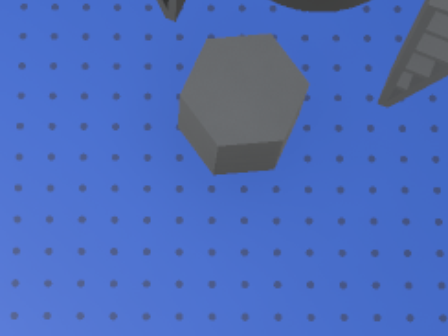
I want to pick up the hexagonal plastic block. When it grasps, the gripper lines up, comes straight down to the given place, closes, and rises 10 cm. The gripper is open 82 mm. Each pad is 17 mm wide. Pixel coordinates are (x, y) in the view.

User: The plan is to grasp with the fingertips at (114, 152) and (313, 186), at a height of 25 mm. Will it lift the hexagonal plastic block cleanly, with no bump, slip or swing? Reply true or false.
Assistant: false
